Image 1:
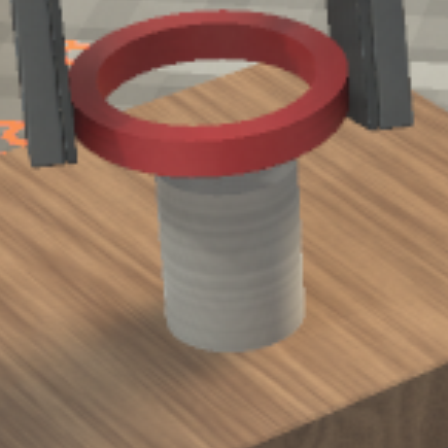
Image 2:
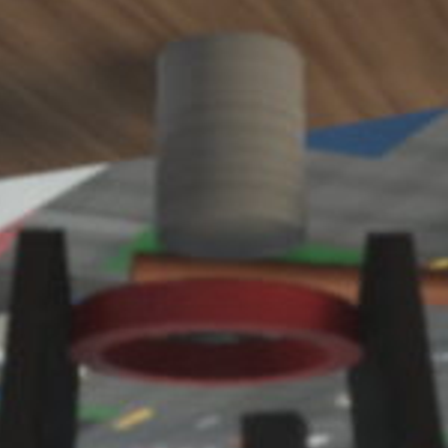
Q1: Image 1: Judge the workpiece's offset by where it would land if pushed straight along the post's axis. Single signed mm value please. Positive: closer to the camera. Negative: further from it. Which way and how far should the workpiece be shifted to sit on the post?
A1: -2.4

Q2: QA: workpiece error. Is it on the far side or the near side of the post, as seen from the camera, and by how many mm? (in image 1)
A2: Near side, 2.4 mm

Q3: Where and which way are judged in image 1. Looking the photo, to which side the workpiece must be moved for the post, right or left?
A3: Right

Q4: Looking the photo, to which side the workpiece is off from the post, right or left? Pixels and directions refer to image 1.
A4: Left

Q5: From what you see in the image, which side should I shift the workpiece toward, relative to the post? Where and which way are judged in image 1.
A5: The right
